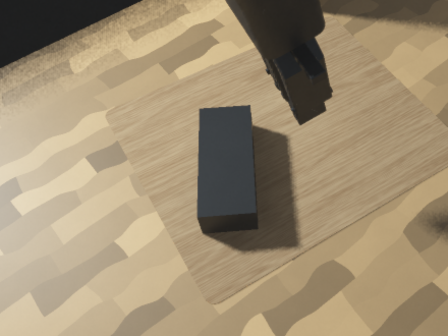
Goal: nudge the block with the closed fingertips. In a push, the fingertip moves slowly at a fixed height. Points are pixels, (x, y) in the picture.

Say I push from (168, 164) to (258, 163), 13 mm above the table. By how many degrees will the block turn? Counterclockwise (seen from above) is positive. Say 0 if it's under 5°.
-38
